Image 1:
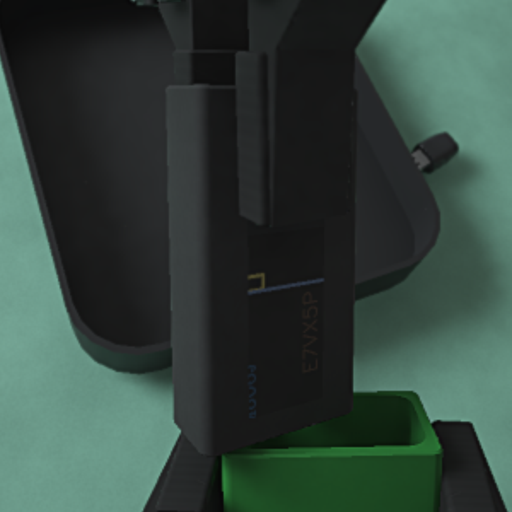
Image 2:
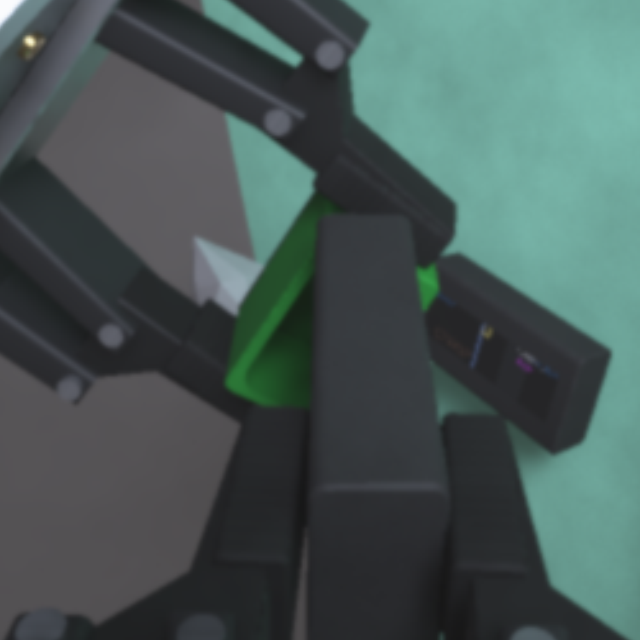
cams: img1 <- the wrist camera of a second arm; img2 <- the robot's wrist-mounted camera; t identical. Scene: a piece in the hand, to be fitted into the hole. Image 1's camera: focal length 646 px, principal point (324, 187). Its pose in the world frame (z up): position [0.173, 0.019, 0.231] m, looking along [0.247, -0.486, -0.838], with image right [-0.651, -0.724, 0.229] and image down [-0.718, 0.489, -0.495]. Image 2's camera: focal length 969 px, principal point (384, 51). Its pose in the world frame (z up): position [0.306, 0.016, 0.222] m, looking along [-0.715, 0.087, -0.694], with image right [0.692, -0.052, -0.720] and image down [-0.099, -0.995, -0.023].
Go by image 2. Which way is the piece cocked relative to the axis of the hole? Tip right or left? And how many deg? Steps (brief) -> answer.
Tip at (361, 290)
50 mm back along its center line: (372, 522)
If it were straight, that would be at (366, 522)
The difference has a component of 6.0 px right
At about 8.06 px/mm, that's 6.0 / 8.06 = 0.7 mm
Its tail end leans asin(0.7 / 50) = 1° that way, so its tip points left
So: 1° left

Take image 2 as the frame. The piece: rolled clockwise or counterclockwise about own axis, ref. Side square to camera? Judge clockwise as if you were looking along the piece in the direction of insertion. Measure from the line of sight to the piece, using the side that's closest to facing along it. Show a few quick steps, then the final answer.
Across its tip, its midline runs from (318, 290) to (404, 291)
Square to the camera, that would run from (318, 293) to (404, 288)
So it's rolled about 4° clockwise
So: clockwise

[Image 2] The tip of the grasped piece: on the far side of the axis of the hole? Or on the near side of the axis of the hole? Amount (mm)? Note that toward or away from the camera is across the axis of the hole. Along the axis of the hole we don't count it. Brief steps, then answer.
Image 2: tip at (361, 290), hole at (330, 338)
Image 1: tip at (265, 416), hole at (329, 419)
Let g be the gap along the axis, d the offset away from image 2's camera, and s the offset to the right in image 2
s ≈ 5.4 mm
In image 2 it looks -8.0 mm out along the axis: 0.59 g + 0.8 d - 0.02 s = -8.0
In image 1 it looks 0.3 mm out along the axis: 0.88 g + 0.27 d + 0.39 s = 0.3
Solving: g = 1.3 mm, d = -10.8 mm
So: 10.8 mm to the near side

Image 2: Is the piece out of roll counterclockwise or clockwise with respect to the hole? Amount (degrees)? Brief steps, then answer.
Across its tip, its midline runs from (318, 290) to (404, 291)
Matched to the hole, that would run from (324, 272) to (397, 309)
So it's rolled about 30° counterclockwise
So: 30° counterclockwise

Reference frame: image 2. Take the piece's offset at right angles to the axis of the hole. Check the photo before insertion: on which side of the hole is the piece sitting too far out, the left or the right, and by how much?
The right, 5.4 mm
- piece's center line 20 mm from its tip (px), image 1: (264, 311)
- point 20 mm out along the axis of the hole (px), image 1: (331, 316)
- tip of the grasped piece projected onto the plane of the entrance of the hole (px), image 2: (361, 286)
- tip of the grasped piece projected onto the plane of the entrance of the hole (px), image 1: (265, 422)

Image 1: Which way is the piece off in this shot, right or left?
It's off to the left.
